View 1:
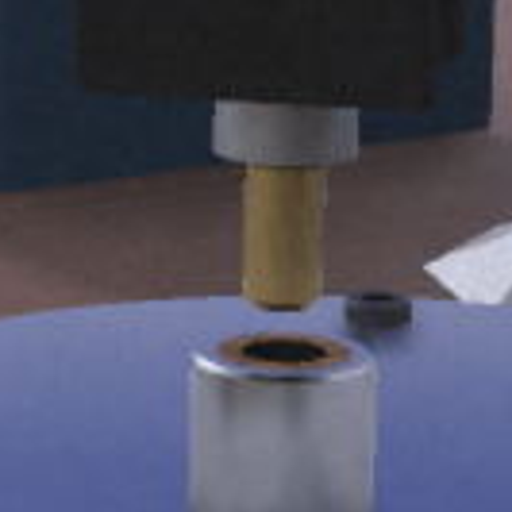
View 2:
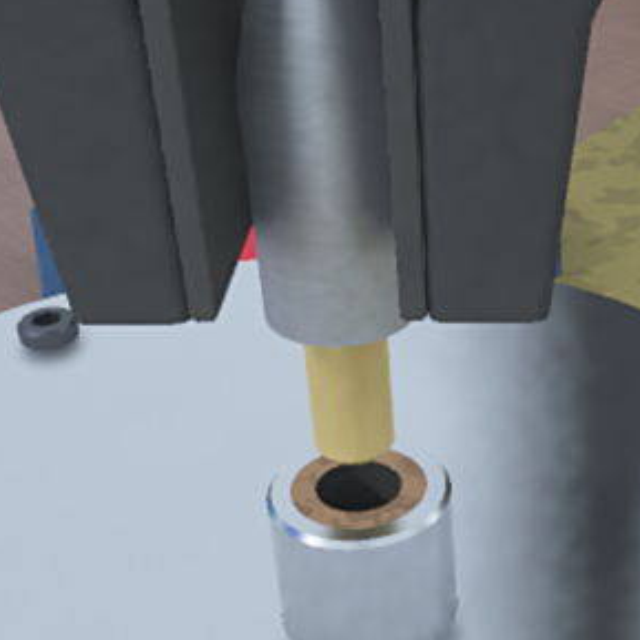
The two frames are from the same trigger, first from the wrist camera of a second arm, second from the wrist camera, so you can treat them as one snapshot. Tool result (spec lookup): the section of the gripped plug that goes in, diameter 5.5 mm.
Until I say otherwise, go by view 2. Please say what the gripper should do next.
It's lined up and straight, so guide it straight in.
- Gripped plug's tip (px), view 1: [282, 305]
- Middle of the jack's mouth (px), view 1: [284, 351]
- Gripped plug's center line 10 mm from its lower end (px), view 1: [285, 165]
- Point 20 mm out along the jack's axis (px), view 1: [290, 70]
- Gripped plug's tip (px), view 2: [355, 448]
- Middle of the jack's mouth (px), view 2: [358, 486]
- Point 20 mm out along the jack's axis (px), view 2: [334, 225]
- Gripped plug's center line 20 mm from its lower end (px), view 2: [330, 175]
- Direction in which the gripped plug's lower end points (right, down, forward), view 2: [0.02, 0.83, 0.56]
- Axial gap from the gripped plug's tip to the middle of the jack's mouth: 3.3 mm
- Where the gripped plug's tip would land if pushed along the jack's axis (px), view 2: [359, 488]
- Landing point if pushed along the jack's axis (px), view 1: [281, 351]
